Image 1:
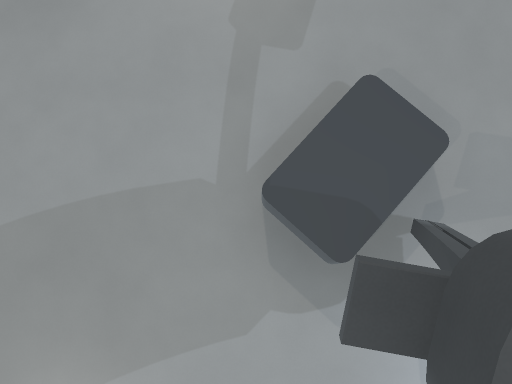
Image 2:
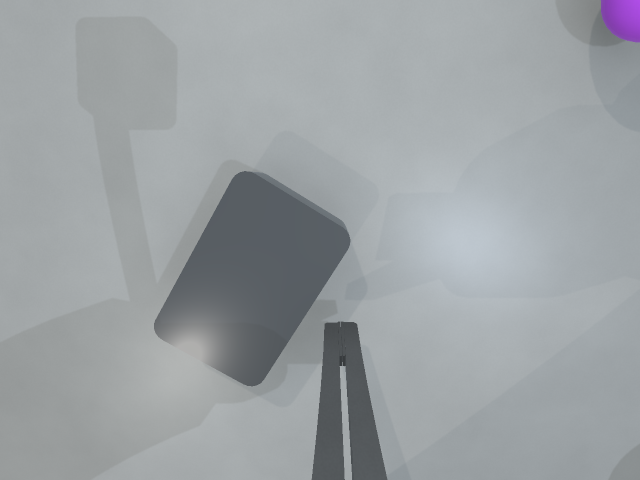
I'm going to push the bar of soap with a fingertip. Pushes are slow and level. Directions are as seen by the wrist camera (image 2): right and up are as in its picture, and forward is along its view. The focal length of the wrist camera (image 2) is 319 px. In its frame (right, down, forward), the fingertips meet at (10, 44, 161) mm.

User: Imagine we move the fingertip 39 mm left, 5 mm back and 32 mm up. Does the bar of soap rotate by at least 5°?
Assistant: Yes

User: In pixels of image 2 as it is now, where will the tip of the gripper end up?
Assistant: (260, 264)

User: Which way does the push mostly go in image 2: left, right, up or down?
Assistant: left

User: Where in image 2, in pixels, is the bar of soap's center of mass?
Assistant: (255, 277)
